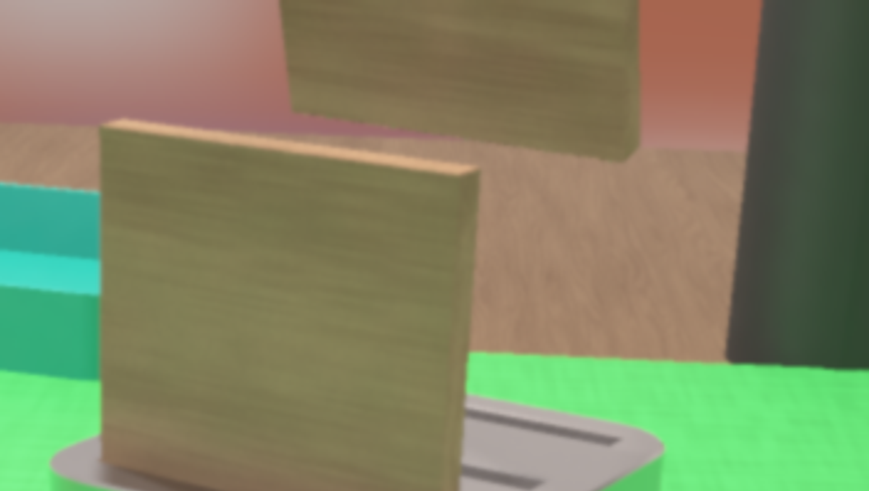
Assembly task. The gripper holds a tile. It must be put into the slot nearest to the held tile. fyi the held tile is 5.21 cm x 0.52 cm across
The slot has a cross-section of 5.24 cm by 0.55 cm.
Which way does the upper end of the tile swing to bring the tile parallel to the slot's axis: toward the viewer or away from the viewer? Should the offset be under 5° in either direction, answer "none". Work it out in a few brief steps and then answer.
If it were straight, the tile would be seen about 81° from end-on
It's seen about 65° from end-on
Its upper end leans 81 - 65 = 16° toward the viewer, so its lower end points away from the viewer
Answer: Away
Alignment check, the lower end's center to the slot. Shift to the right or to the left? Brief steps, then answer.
Lower end at (459,129), slot at (454,408)
Gap along the axis ≈ 41.0 mm
Pushed straight in, it lands at (442,412)
Its miss has a component of 11.5 px to the left
Scale that way ≈ 6.78 px/mm
Offset = 11.5 / 6.78 = 1.7 mm
Answer: Right
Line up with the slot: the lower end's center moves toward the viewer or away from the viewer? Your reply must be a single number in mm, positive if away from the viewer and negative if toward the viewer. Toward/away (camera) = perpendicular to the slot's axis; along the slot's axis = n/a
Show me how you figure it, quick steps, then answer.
Lower end at (459,129), slot at (454,408)
Gap along the axis ≈ 41.0 mm
Pushed straight in, it lands at (442,412)
Its miss has a component of 4.1 px toward the viewer
Scale that way ≈ 1.9 px/mm
Offset = 4.1 / 1.9 = 2.2 mm
Answer: +2.2
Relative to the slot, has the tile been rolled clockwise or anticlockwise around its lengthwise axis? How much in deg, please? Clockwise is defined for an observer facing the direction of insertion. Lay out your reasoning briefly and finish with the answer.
Across its lower end, its midline runs from (300,105) to (632,155)
Matched to the slot, that would run from (302,104) to (631,156)
So it's rolled about 1° anticlockwise
Answer: 1° anticlockwise
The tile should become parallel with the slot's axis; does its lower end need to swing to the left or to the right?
Left
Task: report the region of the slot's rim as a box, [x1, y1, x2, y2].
[295, 374, 624, 445]
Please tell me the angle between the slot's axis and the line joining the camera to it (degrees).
74
